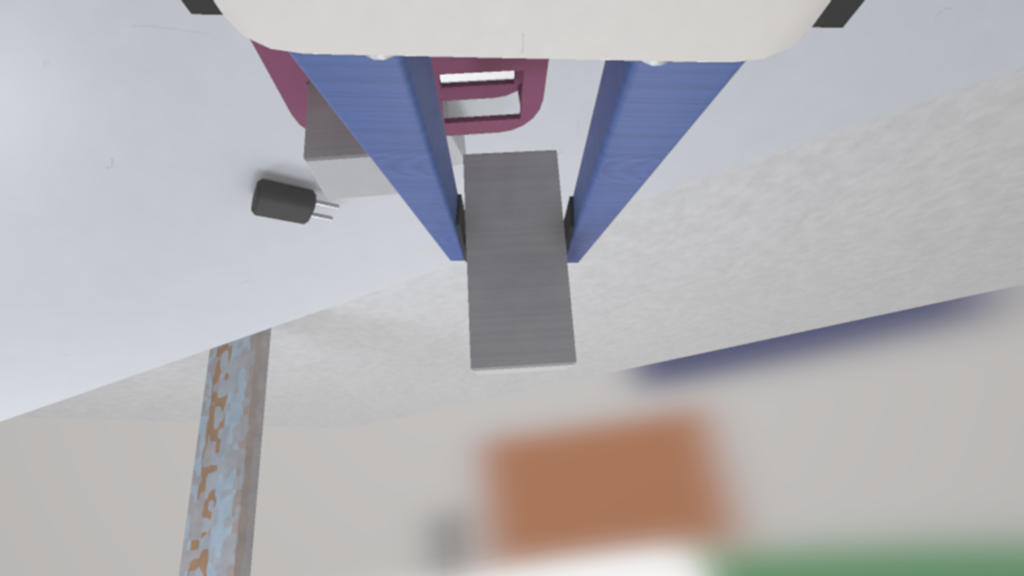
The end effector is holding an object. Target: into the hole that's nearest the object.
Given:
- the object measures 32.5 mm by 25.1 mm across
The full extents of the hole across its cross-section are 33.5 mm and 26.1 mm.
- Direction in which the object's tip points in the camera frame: [-0.06, -0.97, 0.25]
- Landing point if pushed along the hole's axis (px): [497, 87]
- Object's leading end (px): [509, 168]
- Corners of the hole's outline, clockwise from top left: [438, 75], [524, 70], [520, 118], [444, 123]

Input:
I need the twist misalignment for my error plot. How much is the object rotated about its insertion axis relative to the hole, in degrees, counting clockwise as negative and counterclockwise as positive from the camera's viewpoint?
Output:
2.9°

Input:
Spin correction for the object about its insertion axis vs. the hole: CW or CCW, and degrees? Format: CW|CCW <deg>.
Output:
CW 2.9
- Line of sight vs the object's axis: 61.7°
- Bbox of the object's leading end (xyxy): [465, 149, 554, 184]

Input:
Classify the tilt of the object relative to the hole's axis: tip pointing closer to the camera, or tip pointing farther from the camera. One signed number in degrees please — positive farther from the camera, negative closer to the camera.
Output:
-8.5

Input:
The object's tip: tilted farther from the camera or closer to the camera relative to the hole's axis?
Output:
Closer
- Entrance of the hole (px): [482, 98]

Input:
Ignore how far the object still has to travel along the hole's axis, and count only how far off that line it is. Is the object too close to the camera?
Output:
Yes.

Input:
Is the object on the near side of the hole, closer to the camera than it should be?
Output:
Yes
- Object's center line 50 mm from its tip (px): [518, 300]
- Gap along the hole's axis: 40 mm
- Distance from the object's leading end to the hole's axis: 8 mm
